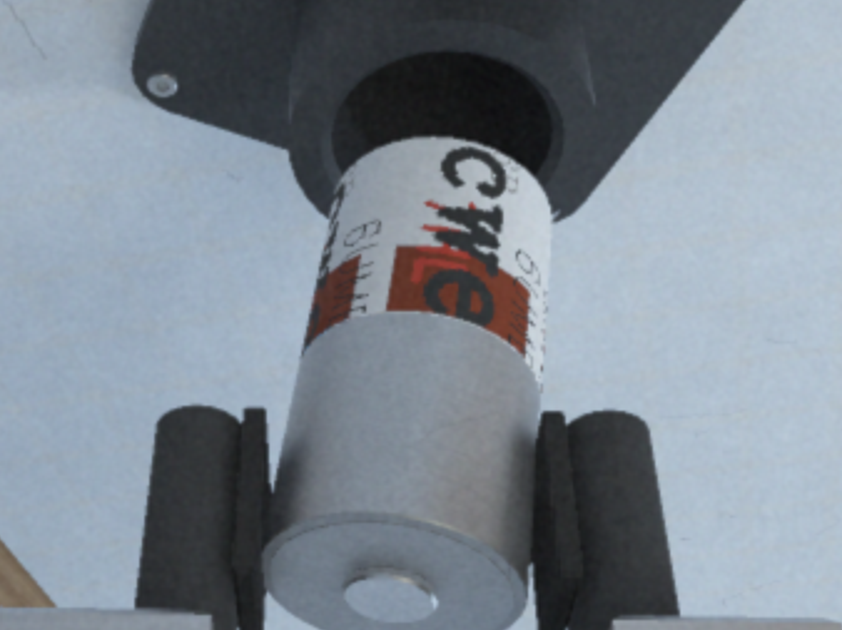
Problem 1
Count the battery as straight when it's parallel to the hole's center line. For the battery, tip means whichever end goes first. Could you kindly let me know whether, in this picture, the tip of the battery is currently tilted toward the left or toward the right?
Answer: The tip is tilted toward the right.
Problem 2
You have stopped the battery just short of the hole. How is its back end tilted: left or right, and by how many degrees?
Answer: Left, 8°
